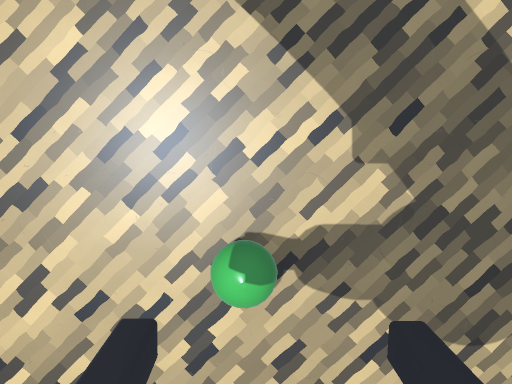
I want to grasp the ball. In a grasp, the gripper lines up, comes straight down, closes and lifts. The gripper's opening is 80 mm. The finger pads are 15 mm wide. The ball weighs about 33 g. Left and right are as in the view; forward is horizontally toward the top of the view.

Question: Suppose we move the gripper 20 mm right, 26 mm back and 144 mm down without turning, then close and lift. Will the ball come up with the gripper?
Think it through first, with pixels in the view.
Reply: Open fingertips: (231, 275) and (346, 276)
Their height above the table: 29 mm
Way in: a finger hits the ball at (230, 286).
Answer: No

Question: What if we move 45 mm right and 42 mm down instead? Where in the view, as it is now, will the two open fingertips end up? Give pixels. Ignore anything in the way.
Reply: (278, 293) and (455, 295)

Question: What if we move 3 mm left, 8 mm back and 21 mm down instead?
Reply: (161, 333) and (361, 334)
